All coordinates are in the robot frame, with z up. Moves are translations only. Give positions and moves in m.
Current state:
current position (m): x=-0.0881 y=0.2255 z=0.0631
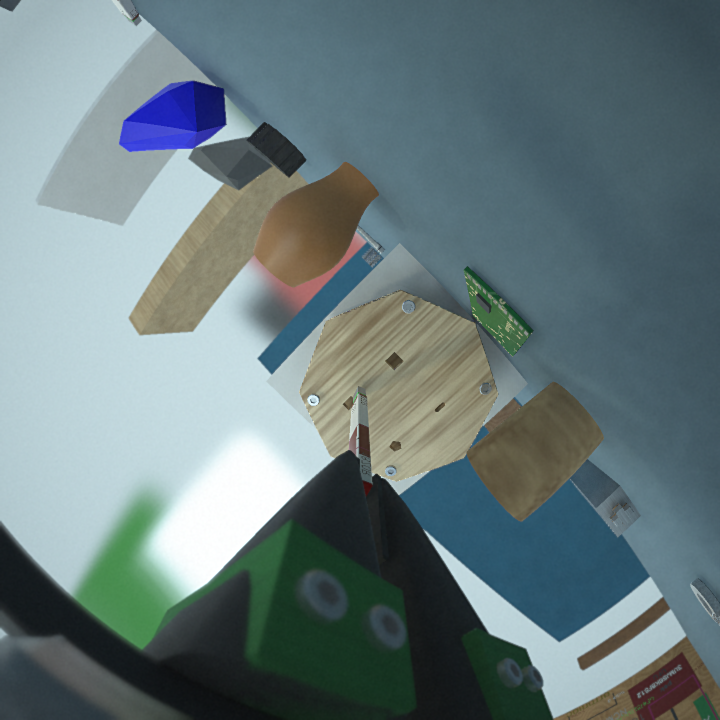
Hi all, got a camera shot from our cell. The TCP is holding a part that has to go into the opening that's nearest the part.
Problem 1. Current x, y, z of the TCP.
x=-0.0881 y=0.2255 z=0.0631
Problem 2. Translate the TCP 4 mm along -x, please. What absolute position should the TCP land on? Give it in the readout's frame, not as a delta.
x=-0.0921 y=0.2255 z=0.0631
